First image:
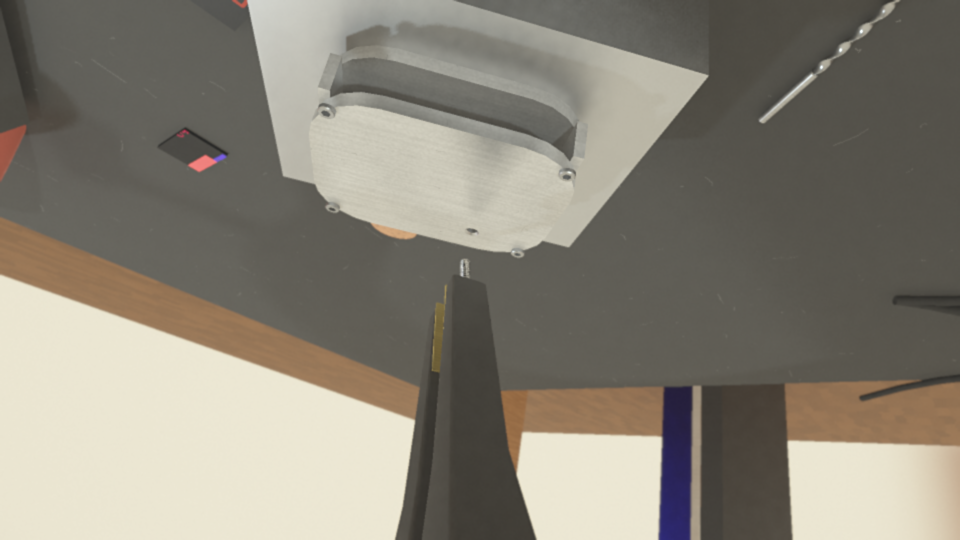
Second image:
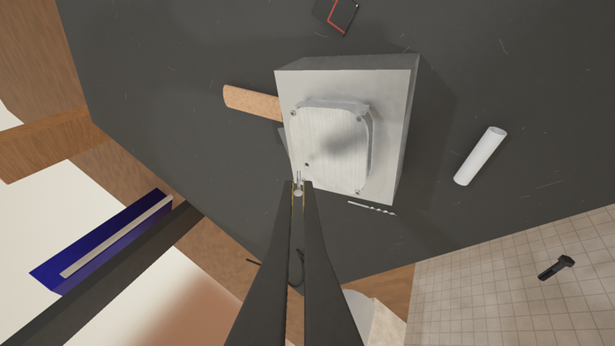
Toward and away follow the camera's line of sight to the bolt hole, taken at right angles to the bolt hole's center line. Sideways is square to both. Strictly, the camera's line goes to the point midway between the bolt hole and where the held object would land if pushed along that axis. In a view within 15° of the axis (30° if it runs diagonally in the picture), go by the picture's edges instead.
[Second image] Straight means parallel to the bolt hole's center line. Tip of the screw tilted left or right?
Left
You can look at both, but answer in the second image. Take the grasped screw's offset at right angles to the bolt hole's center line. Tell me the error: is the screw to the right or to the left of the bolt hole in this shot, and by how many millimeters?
To the left, 1.7 millimeters
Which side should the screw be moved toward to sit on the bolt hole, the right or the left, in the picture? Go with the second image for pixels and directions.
right
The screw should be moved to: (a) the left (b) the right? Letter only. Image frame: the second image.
b
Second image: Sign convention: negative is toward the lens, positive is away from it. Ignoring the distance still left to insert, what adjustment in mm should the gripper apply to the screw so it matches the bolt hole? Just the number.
-1.4
